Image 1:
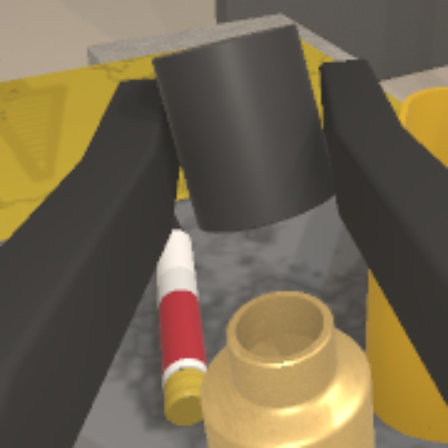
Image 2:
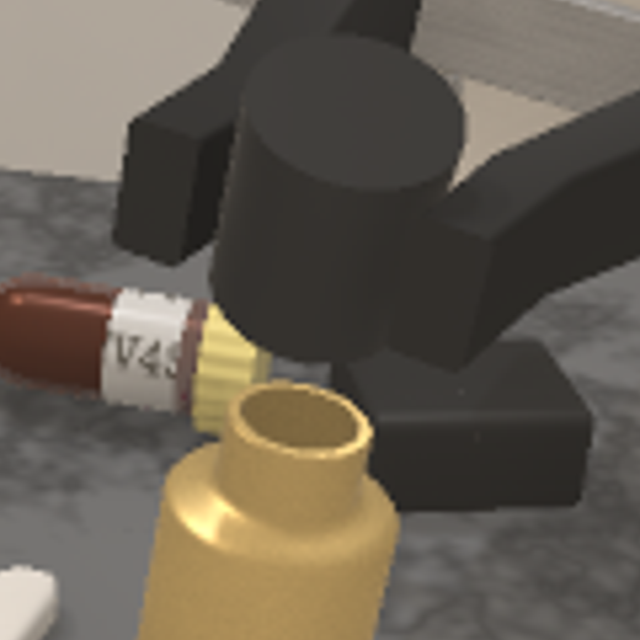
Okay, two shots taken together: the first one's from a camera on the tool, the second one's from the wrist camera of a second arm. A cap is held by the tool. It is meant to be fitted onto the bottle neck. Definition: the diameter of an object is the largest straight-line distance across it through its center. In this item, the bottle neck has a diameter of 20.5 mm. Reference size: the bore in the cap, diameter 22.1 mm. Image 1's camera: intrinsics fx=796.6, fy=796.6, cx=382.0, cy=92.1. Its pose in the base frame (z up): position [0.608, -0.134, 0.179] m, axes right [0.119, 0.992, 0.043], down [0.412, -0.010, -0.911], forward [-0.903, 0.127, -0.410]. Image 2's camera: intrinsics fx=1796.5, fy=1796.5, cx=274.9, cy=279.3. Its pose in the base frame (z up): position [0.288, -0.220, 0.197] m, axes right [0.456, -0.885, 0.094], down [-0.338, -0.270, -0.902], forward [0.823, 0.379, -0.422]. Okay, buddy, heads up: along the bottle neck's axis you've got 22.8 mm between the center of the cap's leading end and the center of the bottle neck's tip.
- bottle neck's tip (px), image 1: [280, 325]
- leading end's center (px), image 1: [268, 206]
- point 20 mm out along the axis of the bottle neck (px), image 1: [270, 239]
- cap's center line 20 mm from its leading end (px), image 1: [241, 102]
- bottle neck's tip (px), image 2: [300, 418]
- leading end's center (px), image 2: [309, 287]
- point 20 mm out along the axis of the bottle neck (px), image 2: [326, 290]
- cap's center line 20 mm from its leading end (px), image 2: [338, 178]
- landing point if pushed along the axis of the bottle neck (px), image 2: [279, 436]
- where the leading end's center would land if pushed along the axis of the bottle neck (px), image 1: [279, 302]

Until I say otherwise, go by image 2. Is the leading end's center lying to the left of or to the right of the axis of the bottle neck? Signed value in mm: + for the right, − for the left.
-2.3

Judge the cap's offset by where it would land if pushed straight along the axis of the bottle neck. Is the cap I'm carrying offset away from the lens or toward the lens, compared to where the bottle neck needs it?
It's offset toward the lens.

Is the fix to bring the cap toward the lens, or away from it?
Away from the lens, 6.0 mm.

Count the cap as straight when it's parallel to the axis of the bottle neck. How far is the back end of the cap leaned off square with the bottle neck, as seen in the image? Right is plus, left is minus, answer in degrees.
2°

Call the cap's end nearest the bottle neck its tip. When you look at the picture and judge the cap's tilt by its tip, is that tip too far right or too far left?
The tip is too far left.

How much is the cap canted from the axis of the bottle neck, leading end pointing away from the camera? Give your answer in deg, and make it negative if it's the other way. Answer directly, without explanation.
+21
